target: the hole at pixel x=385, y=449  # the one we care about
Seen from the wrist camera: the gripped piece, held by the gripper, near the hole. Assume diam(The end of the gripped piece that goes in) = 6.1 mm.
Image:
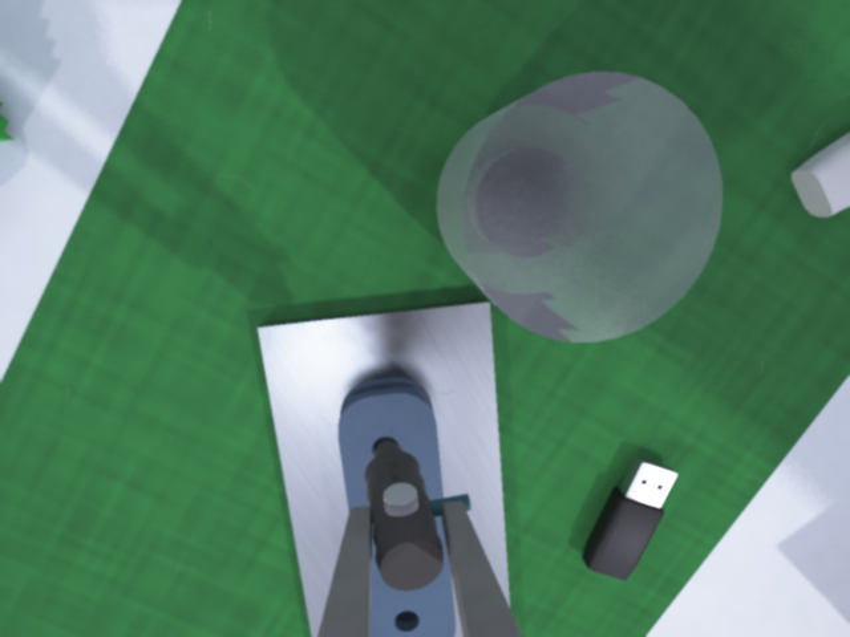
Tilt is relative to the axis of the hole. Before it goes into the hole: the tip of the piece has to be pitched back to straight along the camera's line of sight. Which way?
Away from the lens
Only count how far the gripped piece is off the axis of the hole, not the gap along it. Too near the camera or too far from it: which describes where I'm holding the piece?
Too near the camera.
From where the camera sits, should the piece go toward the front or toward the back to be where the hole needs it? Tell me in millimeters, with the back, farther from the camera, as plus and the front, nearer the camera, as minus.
+10.3 mm
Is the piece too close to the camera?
Yes.
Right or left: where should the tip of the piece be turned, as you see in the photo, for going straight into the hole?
right
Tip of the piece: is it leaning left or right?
Left.
